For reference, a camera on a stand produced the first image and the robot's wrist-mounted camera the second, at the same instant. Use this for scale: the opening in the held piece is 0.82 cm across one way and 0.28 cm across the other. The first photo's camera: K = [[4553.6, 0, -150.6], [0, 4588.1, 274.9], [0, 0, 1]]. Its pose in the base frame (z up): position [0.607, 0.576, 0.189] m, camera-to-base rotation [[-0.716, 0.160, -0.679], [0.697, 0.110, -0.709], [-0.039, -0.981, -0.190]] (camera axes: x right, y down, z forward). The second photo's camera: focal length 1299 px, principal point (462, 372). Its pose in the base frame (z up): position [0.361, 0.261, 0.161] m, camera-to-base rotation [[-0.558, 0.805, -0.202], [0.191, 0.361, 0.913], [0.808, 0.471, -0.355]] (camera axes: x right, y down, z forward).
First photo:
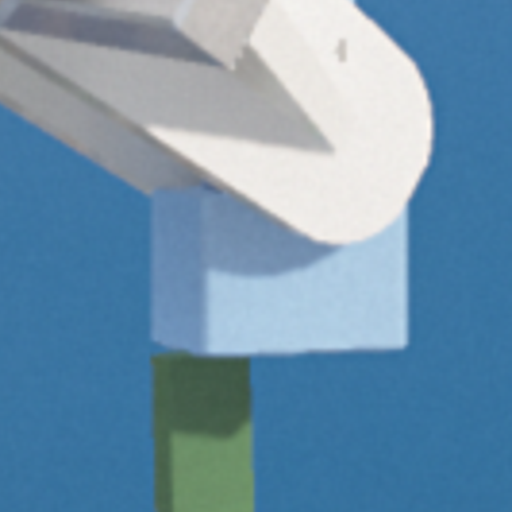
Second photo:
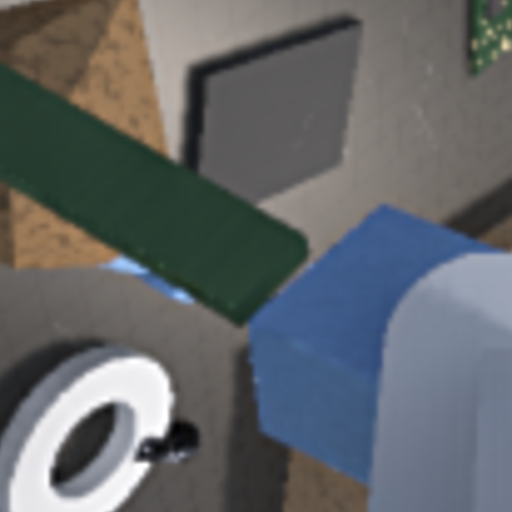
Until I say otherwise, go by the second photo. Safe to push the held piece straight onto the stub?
No. Swing the held piece's rear end 6° toward the bottom of the picture, pivoting on its leading end. Roll it 15° counterclockwise, as seen from its rear end. Shift the held piece 7 mm to the near side. Then push it straight on.
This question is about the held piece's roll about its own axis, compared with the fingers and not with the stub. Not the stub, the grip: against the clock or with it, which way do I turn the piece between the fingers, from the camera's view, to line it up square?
against
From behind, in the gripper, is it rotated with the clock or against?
with
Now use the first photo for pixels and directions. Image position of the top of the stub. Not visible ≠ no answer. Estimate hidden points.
(200, 350)
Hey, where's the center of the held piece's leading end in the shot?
(277, 345)
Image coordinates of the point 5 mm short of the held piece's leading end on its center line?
(277, 281)
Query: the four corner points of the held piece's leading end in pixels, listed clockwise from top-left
(148, 341), (349, 333), (408, 349), (202, 358)
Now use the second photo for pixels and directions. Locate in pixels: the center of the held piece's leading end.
(322, 315)
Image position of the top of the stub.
(273, 281)
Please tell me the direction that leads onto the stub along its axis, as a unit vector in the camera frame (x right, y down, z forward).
[-0.81, -0.47, 0.35]
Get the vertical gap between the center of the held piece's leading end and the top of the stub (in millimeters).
1 mm
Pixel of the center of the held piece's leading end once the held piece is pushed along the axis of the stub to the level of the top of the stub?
(311, 309)
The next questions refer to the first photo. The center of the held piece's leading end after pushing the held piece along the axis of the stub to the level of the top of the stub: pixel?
(277, 359)
